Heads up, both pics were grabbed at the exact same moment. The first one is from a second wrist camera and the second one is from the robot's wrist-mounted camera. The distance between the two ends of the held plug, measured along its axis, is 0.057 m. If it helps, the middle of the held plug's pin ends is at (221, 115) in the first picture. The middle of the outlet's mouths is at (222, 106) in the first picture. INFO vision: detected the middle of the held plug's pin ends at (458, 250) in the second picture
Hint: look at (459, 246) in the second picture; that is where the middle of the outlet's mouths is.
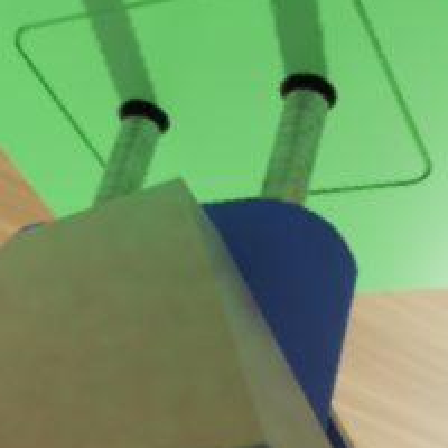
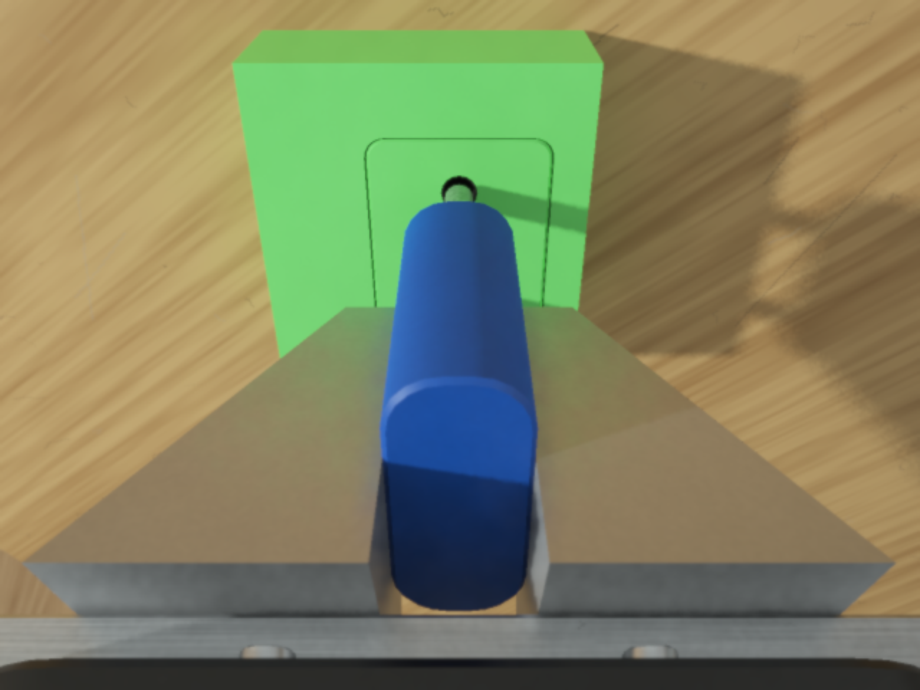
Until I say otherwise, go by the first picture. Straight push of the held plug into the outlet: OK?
Yes. It's lined up and straight, so push it straight in.
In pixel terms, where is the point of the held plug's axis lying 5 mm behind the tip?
(209, 152)
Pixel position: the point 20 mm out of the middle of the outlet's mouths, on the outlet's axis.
(172, 263)
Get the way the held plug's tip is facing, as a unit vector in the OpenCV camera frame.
[0.24, -0.82, 0.52]
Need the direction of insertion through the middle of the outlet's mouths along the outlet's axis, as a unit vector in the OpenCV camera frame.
[0.25, -0.82, 0.51]
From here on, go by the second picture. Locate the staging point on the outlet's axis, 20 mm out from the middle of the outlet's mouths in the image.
(459, 309)
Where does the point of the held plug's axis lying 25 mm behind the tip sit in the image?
(458, 335)
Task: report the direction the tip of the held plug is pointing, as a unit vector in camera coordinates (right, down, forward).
[0.00, -0.57, 0.82]
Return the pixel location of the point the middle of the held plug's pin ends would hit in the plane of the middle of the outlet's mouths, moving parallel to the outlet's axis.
(458, 246)
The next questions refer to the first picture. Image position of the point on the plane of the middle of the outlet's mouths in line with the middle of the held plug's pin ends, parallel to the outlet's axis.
(224, 106)
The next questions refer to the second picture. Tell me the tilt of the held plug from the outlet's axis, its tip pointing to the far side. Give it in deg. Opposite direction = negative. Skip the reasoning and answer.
-0.6
